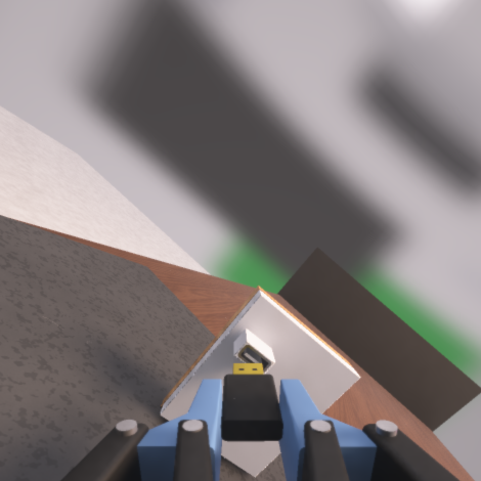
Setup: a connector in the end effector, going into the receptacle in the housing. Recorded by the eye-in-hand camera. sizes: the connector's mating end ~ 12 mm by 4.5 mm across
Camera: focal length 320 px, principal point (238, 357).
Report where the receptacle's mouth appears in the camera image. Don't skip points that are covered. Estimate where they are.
(254, 359)
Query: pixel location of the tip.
(247, 367)
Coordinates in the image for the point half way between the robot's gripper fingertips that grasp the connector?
(250, 408)
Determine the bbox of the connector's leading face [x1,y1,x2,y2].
[233, 363, 262, 372]
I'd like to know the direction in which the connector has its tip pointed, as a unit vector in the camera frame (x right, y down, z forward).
[-0.01, -0.44, 0.90]
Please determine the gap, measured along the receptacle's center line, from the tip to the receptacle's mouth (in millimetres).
10.8
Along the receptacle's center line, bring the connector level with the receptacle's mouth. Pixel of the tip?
(246, 358)
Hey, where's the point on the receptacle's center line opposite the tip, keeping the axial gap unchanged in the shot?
(255, 368)
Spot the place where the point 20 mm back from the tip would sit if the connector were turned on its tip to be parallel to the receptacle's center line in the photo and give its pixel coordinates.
(249, 390)
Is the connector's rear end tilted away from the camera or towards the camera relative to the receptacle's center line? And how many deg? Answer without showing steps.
4.5 degrees away
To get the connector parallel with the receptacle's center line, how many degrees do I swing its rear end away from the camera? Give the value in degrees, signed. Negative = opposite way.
-4.5
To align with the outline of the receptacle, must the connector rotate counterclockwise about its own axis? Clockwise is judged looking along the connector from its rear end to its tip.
no
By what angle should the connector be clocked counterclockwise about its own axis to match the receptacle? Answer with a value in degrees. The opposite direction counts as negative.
-39.1
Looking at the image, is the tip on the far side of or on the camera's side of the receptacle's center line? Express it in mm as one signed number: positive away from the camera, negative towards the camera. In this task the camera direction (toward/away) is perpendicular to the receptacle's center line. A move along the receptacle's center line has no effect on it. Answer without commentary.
-0.9
